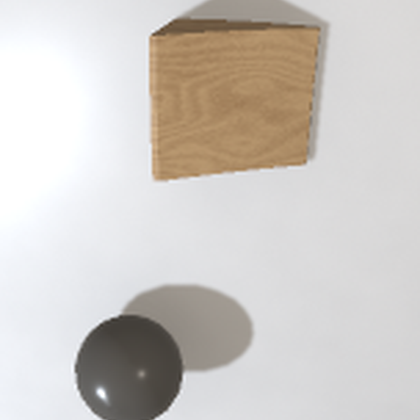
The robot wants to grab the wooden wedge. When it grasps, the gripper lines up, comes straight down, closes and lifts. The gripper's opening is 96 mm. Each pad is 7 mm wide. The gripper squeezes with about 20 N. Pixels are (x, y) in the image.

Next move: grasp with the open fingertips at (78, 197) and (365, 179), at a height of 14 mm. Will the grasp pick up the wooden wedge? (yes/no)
no
